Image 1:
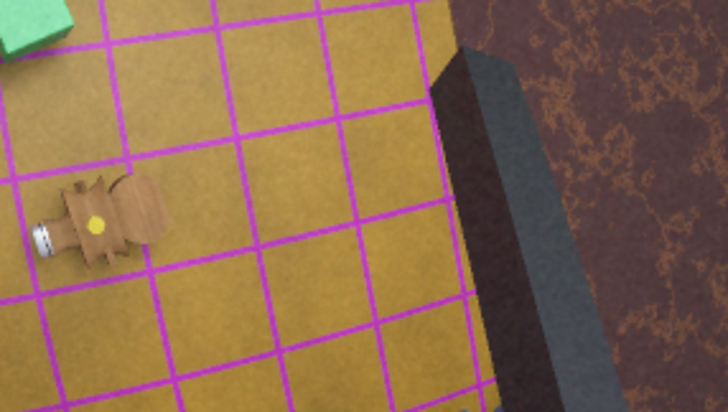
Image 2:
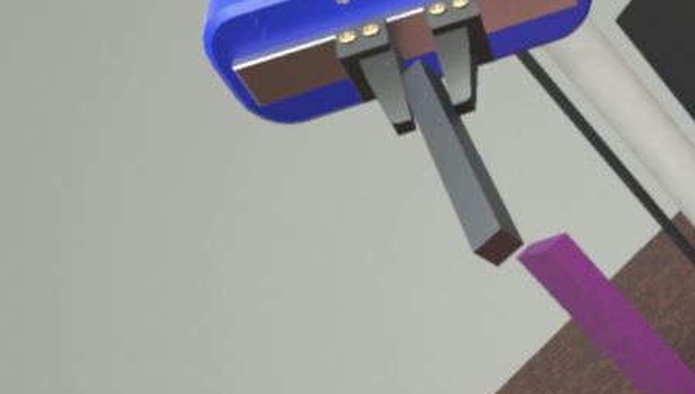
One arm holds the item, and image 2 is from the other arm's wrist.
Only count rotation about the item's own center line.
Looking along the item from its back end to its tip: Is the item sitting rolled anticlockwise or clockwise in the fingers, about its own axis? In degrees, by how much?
clockwise, 25°
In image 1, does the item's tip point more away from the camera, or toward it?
away
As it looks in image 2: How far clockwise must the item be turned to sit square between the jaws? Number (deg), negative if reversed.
25
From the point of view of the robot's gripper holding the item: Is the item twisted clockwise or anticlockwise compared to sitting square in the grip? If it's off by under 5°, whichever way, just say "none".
clockwise
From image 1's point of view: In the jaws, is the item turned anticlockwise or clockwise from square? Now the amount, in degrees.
clockwise, 25°
